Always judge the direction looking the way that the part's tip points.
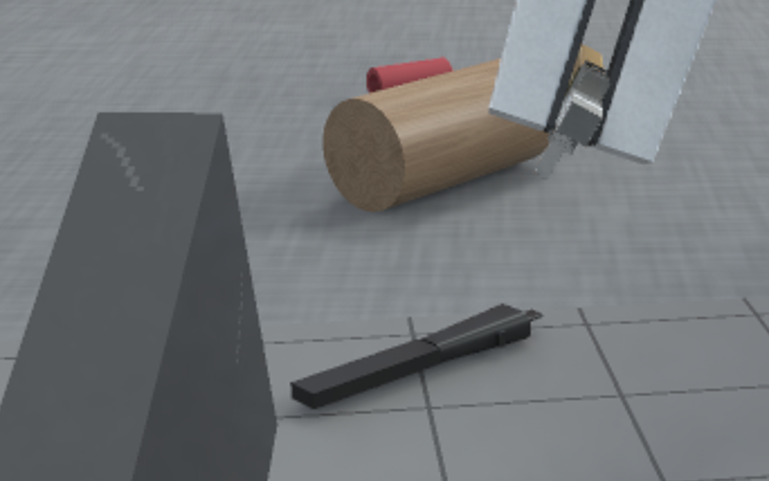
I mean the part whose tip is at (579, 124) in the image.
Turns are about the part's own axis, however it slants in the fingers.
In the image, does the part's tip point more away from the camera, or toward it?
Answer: toward
